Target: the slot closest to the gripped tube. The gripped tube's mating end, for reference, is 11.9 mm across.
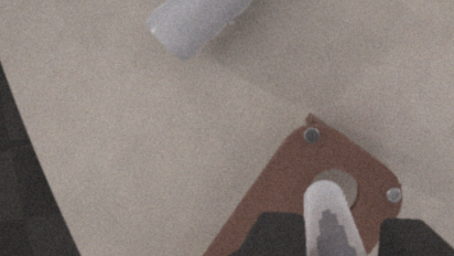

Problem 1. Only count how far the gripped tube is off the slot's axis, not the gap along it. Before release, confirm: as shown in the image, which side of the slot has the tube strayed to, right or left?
Left
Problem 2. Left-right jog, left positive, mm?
-3 mm
